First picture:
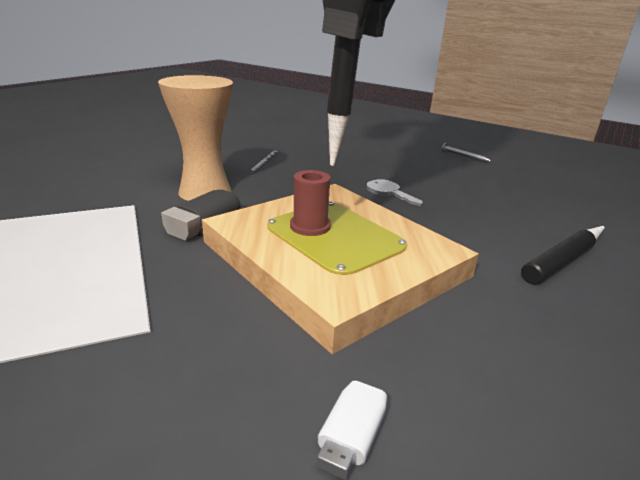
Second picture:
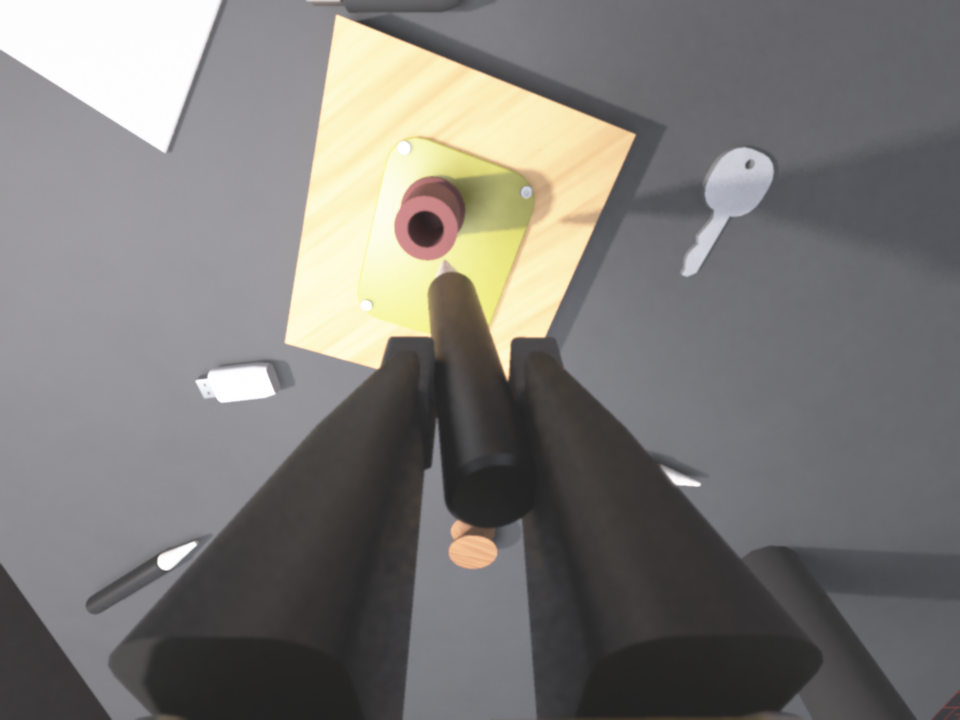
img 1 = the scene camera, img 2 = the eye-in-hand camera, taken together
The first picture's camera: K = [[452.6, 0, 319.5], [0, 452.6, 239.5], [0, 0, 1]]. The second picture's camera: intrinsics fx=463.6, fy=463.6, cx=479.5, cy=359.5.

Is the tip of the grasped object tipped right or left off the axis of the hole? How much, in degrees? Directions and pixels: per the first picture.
left, 3.7°
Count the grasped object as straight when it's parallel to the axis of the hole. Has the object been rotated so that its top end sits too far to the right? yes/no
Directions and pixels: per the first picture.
yes
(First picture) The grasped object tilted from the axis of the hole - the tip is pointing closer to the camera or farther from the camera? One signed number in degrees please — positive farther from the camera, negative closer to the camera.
-5.7
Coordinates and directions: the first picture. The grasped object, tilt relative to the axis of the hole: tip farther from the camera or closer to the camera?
closer
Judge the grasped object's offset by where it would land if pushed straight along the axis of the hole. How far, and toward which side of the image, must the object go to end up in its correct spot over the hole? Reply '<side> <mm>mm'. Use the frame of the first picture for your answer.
left 11mm
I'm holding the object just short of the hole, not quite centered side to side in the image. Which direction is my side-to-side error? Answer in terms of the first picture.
Rightward.
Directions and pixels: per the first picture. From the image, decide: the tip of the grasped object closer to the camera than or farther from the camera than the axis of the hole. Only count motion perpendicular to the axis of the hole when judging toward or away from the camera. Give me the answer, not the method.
farther
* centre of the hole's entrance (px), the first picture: [312, 176]
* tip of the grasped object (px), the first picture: [332, 164]
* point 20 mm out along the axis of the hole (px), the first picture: [313, 142]
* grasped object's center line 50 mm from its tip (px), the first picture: [343, 72]
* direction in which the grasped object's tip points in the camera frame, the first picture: [-0.11, 0.91, 0.39]
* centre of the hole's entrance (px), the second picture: [425, 229]
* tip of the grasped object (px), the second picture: [445, 263]
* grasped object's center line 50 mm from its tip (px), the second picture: [458, 327]
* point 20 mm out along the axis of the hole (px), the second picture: [419, 245]
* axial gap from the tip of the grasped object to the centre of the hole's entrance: 7 mm
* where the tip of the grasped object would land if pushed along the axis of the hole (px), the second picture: [446, 256]
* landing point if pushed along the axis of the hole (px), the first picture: [331, 177]
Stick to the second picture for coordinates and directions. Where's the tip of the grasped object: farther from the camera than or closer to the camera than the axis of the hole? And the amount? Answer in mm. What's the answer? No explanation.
farther, 7 mm
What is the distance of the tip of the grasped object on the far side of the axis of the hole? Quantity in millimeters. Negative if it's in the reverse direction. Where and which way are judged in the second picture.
7
